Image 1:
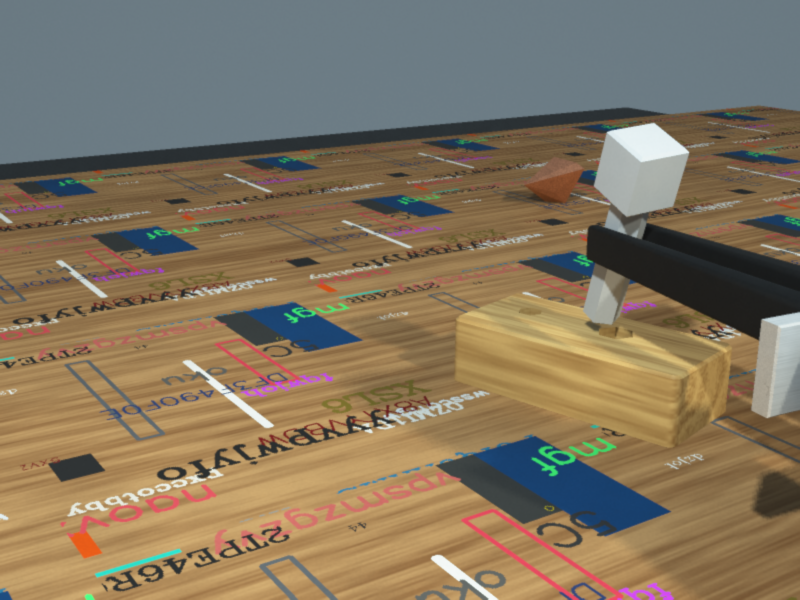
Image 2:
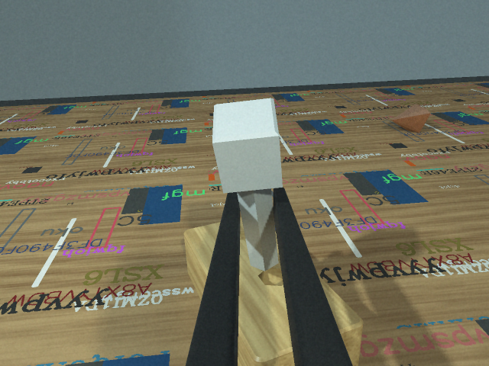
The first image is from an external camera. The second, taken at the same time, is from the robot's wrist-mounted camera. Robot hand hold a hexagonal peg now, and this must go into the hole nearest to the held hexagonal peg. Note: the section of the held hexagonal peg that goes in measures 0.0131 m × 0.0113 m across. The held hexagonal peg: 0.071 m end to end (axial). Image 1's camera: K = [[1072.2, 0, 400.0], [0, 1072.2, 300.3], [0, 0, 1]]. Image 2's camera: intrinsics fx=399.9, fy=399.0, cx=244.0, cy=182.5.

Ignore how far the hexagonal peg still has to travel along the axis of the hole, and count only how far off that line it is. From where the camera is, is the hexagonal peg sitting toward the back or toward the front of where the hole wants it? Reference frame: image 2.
back

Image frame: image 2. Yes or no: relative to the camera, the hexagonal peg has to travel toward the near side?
Yes

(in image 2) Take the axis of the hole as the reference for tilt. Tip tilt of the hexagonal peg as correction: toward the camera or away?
As correction, the tip should be tilted 21.2° toward the camera.

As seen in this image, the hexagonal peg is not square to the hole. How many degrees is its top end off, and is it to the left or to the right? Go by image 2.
3.9 degrees, to the left

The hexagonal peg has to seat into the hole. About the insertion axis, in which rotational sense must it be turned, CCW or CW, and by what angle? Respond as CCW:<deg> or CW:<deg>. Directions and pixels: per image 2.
CCW:22.7

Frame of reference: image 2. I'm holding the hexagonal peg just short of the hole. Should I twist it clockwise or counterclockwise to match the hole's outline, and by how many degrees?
Counterclockwise, 22.7 degrees.

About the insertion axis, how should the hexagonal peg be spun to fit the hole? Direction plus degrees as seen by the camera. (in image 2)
CCW 22.7°

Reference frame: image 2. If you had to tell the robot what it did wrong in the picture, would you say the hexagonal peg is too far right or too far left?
I'd say it's too far left.

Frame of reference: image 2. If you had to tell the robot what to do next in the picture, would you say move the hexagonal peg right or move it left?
I'd say move it right.

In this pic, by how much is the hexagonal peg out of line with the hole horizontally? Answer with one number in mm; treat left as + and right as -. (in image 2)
+4.1 mm
